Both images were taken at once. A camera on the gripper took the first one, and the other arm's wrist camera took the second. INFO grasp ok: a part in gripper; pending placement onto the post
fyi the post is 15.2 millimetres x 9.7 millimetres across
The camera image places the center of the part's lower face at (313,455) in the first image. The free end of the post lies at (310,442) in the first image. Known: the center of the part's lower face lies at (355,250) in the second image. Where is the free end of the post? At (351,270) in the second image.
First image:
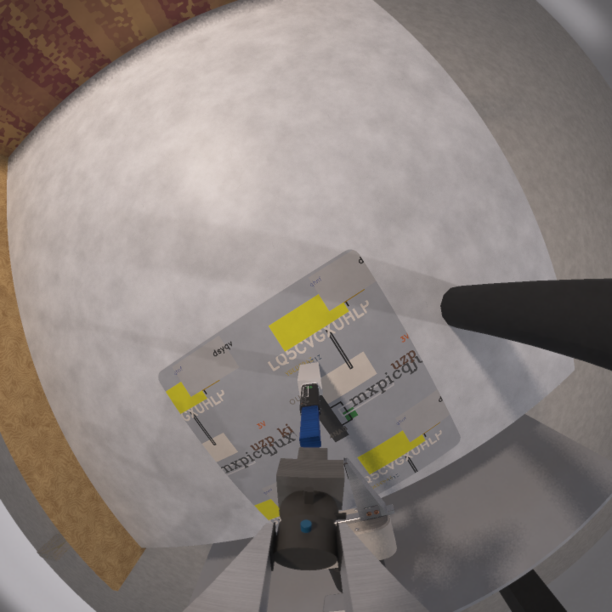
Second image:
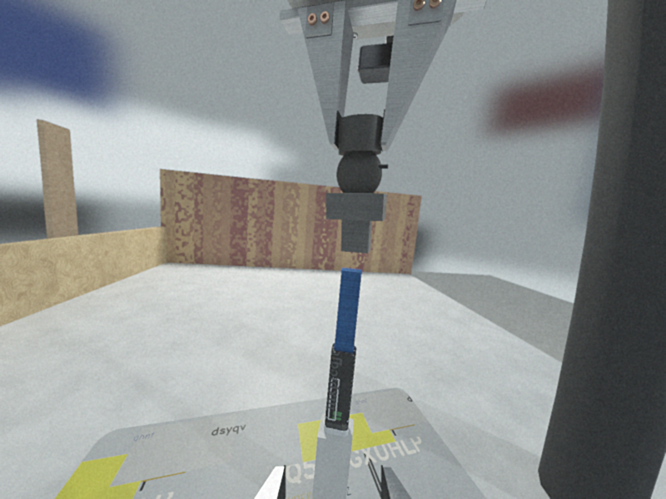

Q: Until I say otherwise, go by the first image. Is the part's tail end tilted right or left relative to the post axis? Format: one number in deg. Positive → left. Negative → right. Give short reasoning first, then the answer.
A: Leading end at (313,455)
50 mm back along its center line: (309,506)
If it were straight, that would be at (313,501)
The difference has a component of 4.8 px left
At about 1.91 px/mm, that's 4.8 / 1.91 = 2.5 mm
Its tail end leans asin(2.5 / 50) = 3° that way, so its leading end points right
Answer: +3
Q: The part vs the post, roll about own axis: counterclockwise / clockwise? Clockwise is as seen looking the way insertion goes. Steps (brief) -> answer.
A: Across its leading end, its midline runs from (298,454) to (327,455)
Matched to the post, that would run from (299,456) to (327,453)
So it's rolled about 9° clockwise
Answer: Clockwise
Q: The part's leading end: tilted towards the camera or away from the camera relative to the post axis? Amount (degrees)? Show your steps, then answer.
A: If it were straight, the part would be seen about 32° from end-on
It's seen about 36° from end-on
Its tail end leans 36 - 32 = 4° away from the camera, so its leading end points towards the camera
Answer: Towards, 4 degrees
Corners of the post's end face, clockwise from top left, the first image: (298,438), (319,435), (321,447), (301,449)
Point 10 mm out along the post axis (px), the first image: (310,449)
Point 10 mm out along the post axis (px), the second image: (353,256)
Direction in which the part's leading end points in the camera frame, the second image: [-0.01, 0.98, 0.20]
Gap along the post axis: 15.1 mm
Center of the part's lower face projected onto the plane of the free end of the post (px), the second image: (353,270)
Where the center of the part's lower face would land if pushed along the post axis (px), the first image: (312,444)
